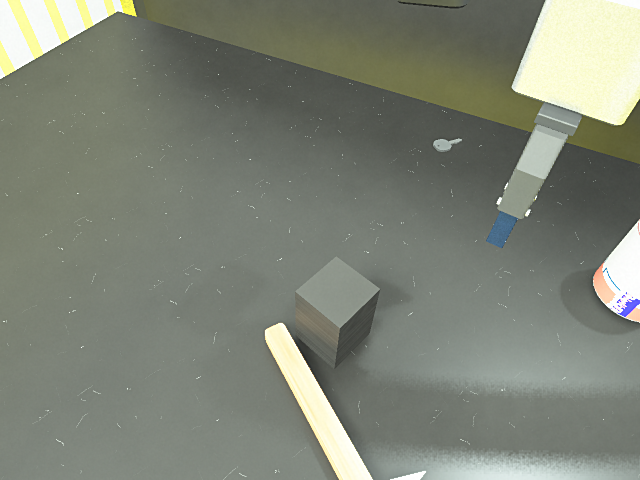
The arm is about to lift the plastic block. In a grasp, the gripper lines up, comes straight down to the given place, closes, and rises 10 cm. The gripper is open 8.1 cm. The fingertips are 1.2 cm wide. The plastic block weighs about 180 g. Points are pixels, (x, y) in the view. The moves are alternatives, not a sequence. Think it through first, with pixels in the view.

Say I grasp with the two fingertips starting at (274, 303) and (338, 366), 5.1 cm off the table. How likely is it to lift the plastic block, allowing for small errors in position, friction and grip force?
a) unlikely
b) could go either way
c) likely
Way in: clear.
Between the pads: nothing. They close 0.5 cm to the side of it.
Answer: a

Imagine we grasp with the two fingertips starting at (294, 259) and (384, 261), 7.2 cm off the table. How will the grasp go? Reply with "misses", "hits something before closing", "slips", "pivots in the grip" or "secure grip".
Way in: clear.
The fingers overlap it by 0.5 cm from their tips.
They meet a corner or a slope.
That's too steep for friction to hold.
Answer: slips

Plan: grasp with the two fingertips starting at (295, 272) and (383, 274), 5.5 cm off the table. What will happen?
Way in: clear.
The fingers overlap it by 2.3 cm from their tips.
They only catch its edge, so the first finger pushes it aside.
Answer: A finger catches its edge, and pushes it aside.

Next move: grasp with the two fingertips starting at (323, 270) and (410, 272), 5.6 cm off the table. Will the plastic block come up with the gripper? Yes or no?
Way in: clear.
The fingers overlap it by 2.1 cm from their tips.
They only catch its edge, so the first finger pushes it aside.
Answer: No

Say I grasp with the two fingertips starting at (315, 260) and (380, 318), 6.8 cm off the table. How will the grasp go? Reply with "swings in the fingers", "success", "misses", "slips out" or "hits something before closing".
Way in: clear.
The fingers overlap it by 0.9 cm from their tips.
Width at the pads: 5.0 cm
Once gripped, the pads press on it head-on.
Weight: about 180 g
Center of mass: (335, 313), 1.2 cm horizontally from the middle of where it's gripped
The pads can hold that.
Answer: success
